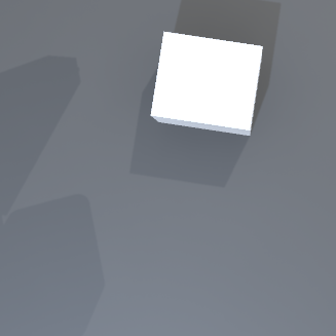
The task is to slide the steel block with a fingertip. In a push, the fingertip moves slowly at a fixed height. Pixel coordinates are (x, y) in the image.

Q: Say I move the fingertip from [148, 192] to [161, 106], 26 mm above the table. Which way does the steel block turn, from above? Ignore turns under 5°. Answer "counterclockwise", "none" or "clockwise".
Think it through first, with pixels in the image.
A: In the image, it goes mostly up.
The center of mass is at [208, 85].
The push's line passes left of the center of mass.
Pushing up, left of the center of mass, turns it clockwise.
Answer: clockwise
